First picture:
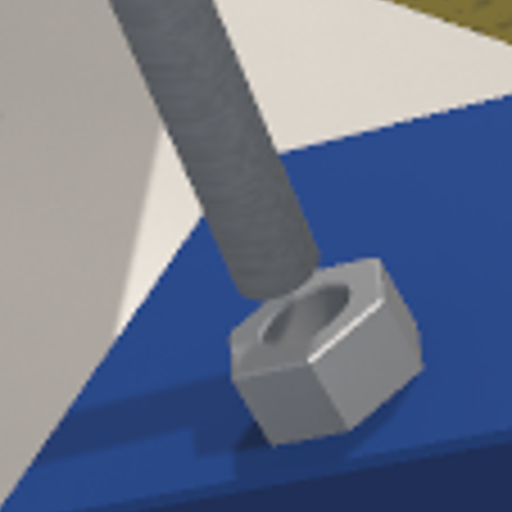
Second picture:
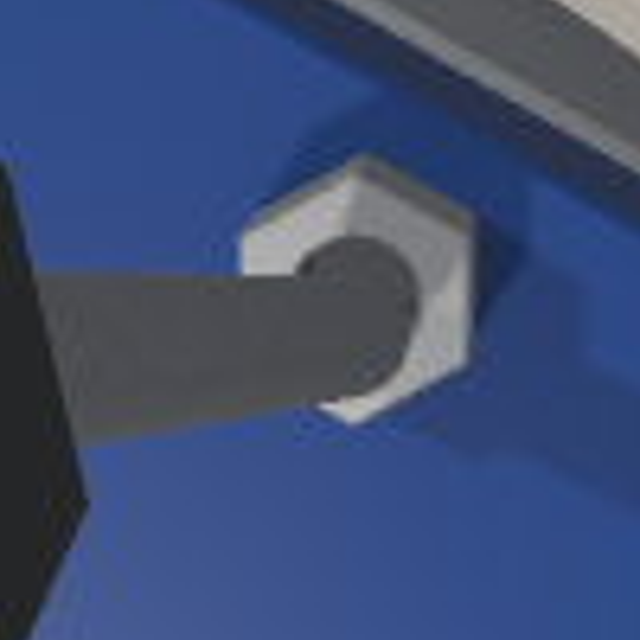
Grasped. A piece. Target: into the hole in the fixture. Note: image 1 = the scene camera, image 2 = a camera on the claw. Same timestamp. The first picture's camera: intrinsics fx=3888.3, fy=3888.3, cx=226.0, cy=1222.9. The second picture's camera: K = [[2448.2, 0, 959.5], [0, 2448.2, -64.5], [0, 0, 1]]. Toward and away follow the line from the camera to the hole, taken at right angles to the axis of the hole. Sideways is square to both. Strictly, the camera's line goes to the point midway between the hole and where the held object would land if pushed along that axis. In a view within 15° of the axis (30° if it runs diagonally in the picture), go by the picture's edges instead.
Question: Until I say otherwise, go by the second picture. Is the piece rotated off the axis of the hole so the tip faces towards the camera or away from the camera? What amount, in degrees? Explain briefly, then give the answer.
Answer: Tip at x=349, y=338
50 mm back along its center line: x=127, y=354
If it were straight, that would be at x=257, y=574
The difference has a component of 153.9 px towards the camera
At about 17.61 px/mm, that's 153.9 / 17.61 = 8.7 mm
Its back end leans asin(8.7 / 50) = 10° that way, so its tip points away from the camera
Answer: Away, 10°
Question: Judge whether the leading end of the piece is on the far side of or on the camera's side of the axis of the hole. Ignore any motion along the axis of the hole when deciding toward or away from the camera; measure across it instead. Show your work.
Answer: The second picture: tip at x=349, y=338, hole at x=354, y=302
The first picture: tip at x=277, y=268, hole at x=303, y=315
Let g be the gap along the axis, d the offset away from the second picture's camera, and s the offset to the right in the second picture
s ≈ 0.6 mm
In the second picture it looks 2.6 mm out along the axis: 0.26 g + 0.96 d - 0.01 s = 2.6
In the first picture it looks 5.5 mm out along the axis: 0.91 g + 0.34 d + 0.21 s = 5.5
Solving: g = 5.4 mm, d = 1.2 mm
Answer: Far side
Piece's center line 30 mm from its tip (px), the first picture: x=177, y=37
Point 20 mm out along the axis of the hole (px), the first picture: x=208, y=154
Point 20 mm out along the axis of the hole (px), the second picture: x=325, y=373
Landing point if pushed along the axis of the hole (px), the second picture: x=356, y=319
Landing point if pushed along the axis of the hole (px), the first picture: x=301, y=310
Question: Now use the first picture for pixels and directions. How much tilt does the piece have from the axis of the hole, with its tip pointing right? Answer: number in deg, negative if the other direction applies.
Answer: -6
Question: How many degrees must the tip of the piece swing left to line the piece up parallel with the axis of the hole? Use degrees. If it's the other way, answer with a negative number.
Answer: -6
